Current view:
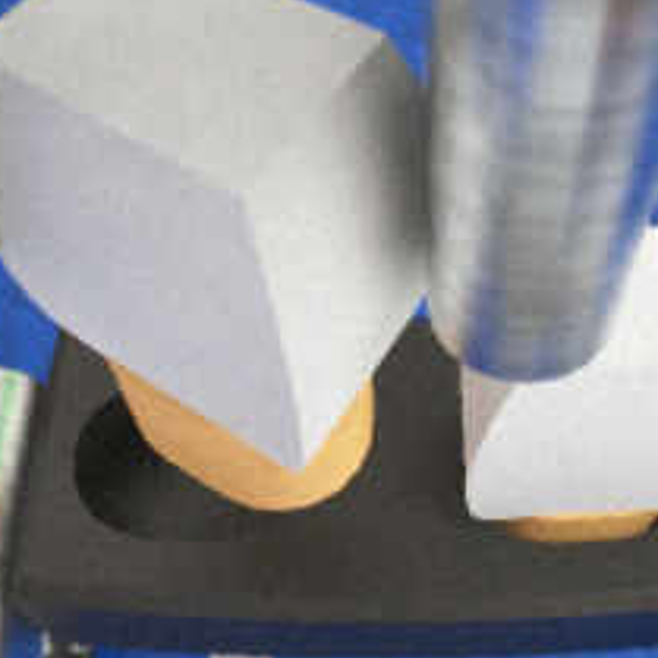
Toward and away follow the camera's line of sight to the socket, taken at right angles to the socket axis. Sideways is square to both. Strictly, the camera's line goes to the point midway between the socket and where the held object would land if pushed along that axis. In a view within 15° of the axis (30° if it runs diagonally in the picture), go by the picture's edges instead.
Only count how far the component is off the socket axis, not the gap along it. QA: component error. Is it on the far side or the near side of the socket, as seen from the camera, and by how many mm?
Near side, 4.6 mm
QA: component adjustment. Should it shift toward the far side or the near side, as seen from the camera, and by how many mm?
Far side, 4.6 mm
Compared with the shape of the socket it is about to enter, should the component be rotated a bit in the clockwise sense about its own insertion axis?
No
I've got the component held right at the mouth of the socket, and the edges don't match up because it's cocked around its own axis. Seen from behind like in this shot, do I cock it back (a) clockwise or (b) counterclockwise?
b
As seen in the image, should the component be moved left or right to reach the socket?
Left
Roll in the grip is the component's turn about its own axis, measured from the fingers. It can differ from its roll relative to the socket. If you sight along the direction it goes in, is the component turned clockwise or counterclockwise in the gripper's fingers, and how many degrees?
Clockwise, 31 degrees
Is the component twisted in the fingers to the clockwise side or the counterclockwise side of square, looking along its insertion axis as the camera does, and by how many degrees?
the clockwise side, 31 degrees
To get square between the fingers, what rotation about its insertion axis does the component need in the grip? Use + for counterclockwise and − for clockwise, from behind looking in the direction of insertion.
31°
